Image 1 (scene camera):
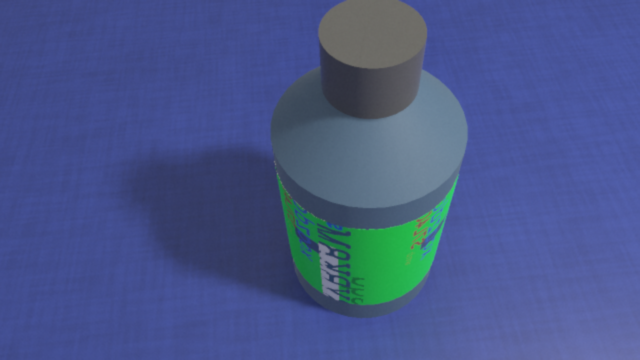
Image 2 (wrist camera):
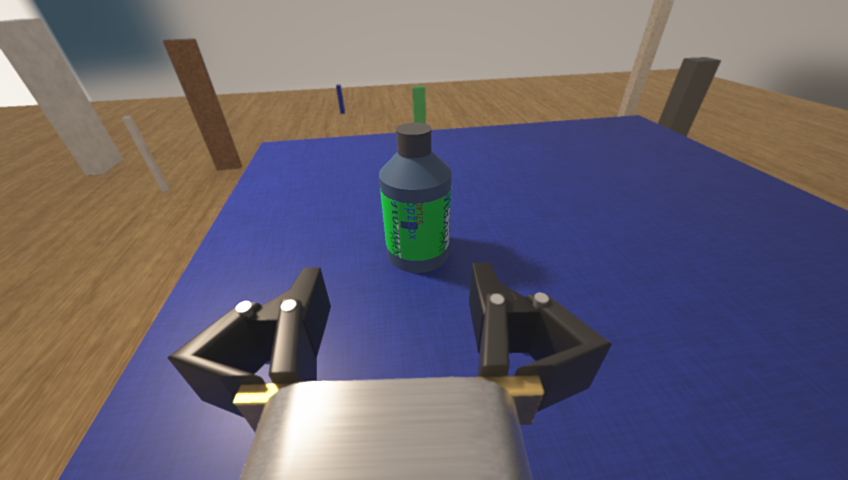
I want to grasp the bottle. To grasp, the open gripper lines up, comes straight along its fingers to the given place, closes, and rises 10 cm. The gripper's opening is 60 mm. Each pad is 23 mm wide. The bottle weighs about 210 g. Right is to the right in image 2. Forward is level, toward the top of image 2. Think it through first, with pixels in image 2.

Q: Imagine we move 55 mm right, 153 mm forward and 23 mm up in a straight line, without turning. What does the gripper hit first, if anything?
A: Path of the gripper's tip: (398, 286) to (484, 114)
Height above the table: 114 mm to 137 mm
Nothing is in the way.
Answer: Nothing
